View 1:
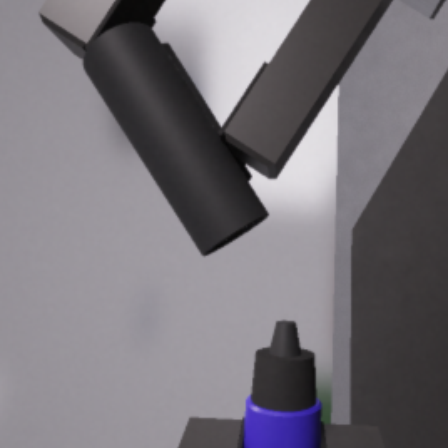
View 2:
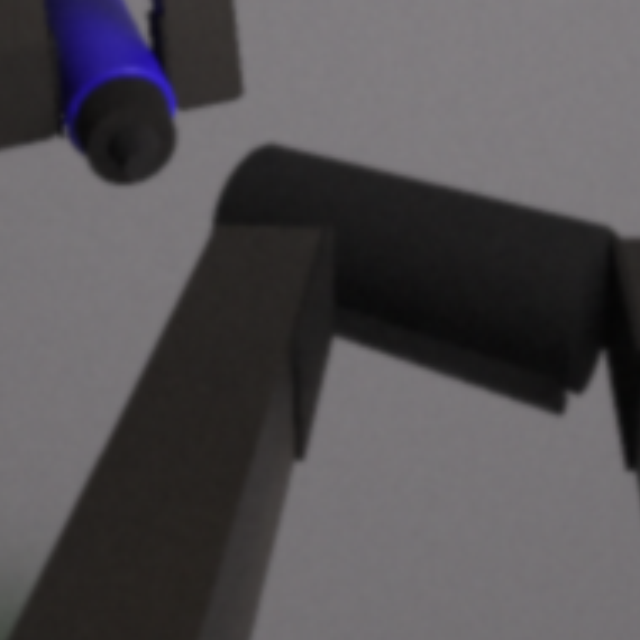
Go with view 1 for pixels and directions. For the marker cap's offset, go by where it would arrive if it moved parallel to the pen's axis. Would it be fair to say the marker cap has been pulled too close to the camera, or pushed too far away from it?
pushed

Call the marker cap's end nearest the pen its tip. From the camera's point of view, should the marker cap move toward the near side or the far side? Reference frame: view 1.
Toward the near side.

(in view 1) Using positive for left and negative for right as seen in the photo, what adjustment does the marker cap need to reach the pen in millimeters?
-12.3 mm

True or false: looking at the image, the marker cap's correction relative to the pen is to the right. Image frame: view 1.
True

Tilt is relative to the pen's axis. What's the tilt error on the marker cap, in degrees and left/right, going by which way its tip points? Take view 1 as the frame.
34° right

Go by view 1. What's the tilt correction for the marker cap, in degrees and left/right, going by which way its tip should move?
34° left
